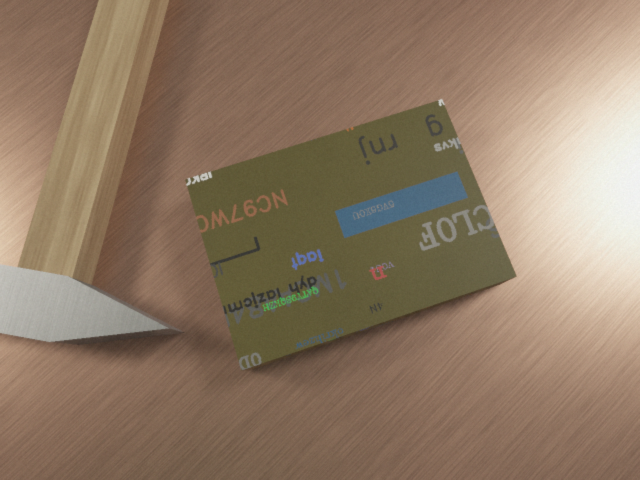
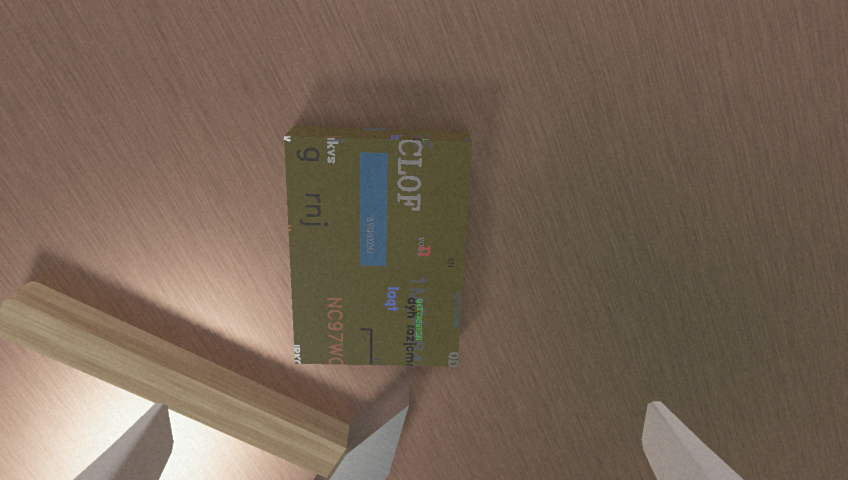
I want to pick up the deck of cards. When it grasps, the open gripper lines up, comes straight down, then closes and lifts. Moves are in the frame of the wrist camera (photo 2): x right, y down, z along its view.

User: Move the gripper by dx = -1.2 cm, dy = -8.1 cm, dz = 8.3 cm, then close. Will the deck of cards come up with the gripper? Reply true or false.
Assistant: true

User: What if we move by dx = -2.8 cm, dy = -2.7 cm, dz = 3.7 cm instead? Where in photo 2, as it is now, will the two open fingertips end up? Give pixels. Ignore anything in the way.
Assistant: [126, 293] and [504, 293]

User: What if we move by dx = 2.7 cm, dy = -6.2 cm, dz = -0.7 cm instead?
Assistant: [279, 149] and [774, 151]

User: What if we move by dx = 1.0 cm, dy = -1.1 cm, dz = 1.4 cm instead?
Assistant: [233, 366] and [663, 364]
